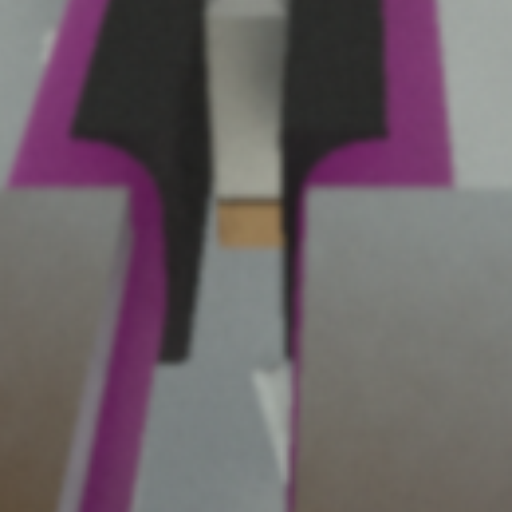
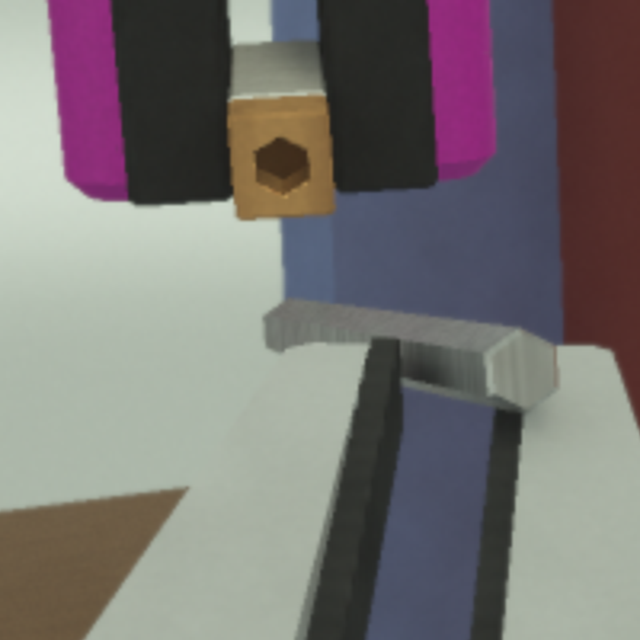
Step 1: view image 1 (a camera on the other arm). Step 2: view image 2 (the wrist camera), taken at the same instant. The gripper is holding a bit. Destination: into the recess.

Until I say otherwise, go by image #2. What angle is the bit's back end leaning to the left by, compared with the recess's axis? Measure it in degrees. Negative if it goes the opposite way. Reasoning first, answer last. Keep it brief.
Tip at (289, 328)
30 mm back along its center line: (412, 351)
If it were straight, that would be at (296, 487)
The difference has a component of 121.6 px to the right
At about 17.19 px/mm, that's 121.6 / 17.19 = 7.1 mm
Its back end leans asin(7.1 / 30) = 14° that way, so its tip points to the left
Answer: -14
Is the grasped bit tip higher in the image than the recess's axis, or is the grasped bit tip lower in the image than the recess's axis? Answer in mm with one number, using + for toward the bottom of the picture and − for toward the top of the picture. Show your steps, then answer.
Tip at (289, 328), recess at (282, 166)
Gap along the axis ≈ 27.9 mm
Pushed straight in, it lands at (285, 224)
Its miss has a component of 57.7 px toward the bottom of the picture
Scale that way ≈ 11.78 px/mm
Offset = 57.7 / 11.78 = 4.9 mm
Answer: 4.9
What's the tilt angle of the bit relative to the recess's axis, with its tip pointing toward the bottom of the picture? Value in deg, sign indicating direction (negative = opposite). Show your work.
Tip at (289, 328)
30 mm back along its center line: (412, 351)
If it were straight, that would be at (296, 487)
The difference has a component of 119.4 px toward the top of the picture
At about 16.03 px/mm, that's 119.4 / 16.03 = 7.4 mm
Its back end leans asin(7.4 / 30) = 14° that way, so its tip points toward the bottom of the picture
Answer: 14
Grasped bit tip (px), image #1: (267, 360)
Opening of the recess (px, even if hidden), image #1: (258, 219)
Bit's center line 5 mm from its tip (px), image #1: (278, 396)
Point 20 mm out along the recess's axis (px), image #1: (264, 348)
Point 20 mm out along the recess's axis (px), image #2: (284, 232)
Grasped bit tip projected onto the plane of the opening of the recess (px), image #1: (260, 186)
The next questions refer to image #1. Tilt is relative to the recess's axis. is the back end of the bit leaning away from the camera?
no
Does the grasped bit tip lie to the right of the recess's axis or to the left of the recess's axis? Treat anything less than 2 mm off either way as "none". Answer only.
none
